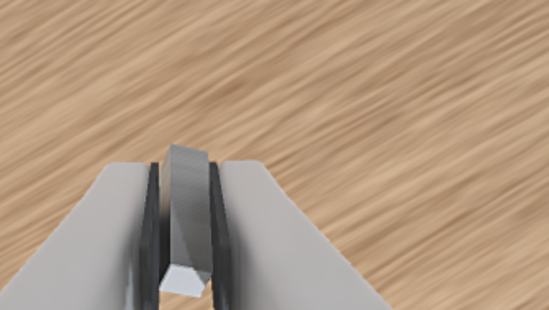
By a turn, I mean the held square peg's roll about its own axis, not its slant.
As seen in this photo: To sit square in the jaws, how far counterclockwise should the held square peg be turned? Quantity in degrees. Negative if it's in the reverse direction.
18.5
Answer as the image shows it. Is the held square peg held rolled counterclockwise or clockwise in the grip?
clockwise
